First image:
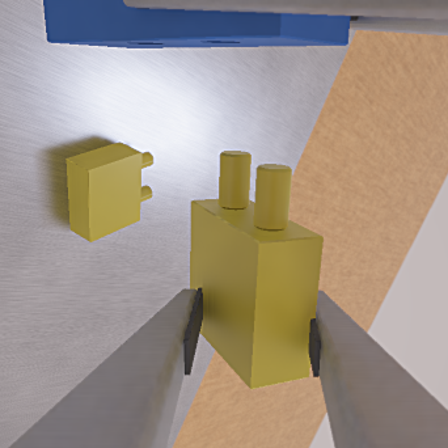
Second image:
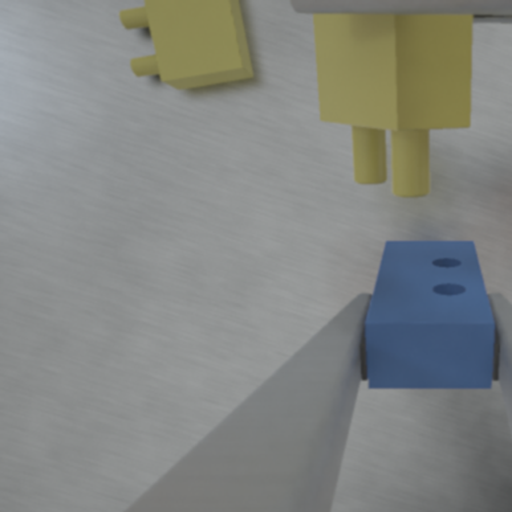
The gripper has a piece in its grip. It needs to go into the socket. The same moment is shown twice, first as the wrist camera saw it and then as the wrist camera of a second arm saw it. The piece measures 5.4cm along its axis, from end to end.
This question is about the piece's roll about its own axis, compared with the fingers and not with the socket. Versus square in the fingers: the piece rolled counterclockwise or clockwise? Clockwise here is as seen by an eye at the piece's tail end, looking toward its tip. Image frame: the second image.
clockwise
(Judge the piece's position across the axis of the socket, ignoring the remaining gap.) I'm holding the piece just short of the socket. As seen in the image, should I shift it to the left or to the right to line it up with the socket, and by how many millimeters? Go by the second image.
To the right, 15.0 mm
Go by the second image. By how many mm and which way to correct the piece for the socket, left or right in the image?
15.0 mm right
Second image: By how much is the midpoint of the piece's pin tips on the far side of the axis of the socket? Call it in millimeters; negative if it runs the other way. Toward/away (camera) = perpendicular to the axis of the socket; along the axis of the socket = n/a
-10.6
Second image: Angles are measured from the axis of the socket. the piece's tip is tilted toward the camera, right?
yes
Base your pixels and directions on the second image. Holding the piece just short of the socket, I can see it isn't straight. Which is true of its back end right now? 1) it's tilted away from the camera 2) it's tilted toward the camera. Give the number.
1
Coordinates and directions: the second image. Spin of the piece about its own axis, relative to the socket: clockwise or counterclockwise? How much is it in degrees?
30.0° counterclockwise
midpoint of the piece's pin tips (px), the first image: x=253, y=159
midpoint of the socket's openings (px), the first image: x=181, y=42
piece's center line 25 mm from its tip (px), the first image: x=249, y=252
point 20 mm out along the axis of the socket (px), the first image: x=183, y=133
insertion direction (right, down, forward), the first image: [0.02, -0.93, -0.37]
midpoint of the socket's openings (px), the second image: x=447, y=275
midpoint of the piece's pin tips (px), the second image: x=389, y=188
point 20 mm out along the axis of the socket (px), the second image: x=448, y=204
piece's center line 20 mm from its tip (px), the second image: x=387, y=101
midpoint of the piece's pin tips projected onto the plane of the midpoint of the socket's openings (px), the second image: x=392, y=289
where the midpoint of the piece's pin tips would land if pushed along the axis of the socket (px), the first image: x=256, y=45
